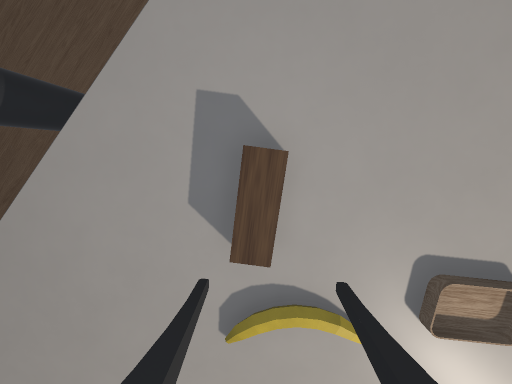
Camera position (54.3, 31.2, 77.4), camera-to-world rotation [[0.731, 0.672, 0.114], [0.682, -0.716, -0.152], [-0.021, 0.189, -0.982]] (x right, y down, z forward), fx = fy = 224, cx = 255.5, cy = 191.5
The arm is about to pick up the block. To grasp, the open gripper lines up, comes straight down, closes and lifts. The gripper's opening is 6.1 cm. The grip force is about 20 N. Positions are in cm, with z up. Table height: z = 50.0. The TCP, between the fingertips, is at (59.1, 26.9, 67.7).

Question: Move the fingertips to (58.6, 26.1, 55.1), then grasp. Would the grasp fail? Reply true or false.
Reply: true
